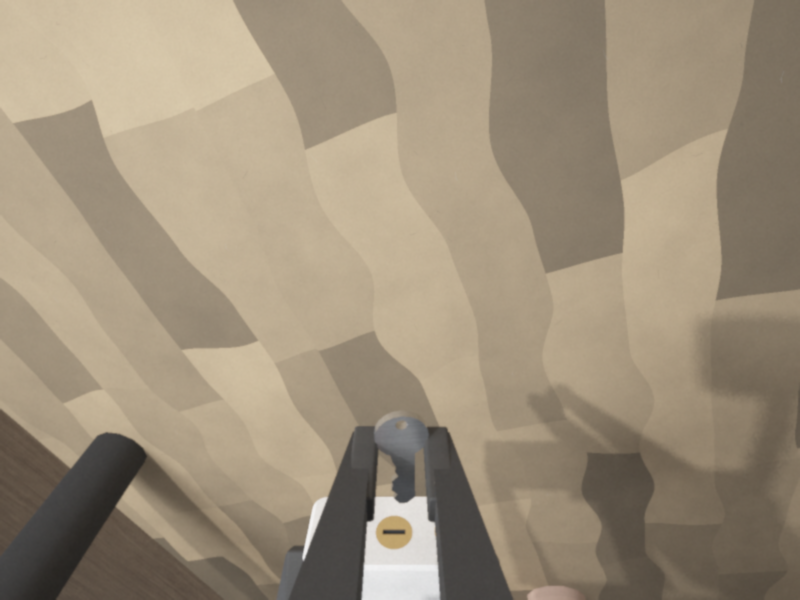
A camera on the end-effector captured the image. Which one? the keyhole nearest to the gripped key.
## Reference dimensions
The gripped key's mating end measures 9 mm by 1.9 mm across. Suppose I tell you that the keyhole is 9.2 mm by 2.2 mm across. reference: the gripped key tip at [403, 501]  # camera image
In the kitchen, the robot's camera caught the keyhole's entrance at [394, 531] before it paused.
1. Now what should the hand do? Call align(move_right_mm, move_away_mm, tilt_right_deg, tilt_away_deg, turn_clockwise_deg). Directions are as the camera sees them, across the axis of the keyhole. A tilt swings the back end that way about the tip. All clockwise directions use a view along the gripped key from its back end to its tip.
align(-3.7, 2.7, 1, 1, 6)
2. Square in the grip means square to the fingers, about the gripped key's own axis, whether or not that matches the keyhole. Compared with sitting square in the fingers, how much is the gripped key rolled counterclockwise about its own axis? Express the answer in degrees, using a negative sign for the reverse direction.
+6
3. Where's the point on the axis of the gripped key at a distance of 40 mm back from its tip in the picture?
[400, 420]
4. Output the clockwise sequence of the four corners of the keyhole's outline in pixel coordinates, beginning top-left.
[382, 529], [405, 529], [405, 534], [382, 534]
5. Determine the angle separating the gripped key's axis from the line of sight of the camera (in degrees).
38 degrees
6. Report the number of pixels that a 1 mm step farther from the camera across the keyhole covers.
2.3
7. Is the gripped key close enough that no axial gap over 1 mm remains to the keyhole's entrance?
No
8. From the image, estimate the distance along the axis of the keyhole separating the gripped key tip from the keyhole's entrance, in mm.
21 mm
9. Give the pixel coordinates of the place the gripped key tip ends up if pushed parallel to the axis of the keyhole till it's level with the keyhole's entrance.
[403, 538]
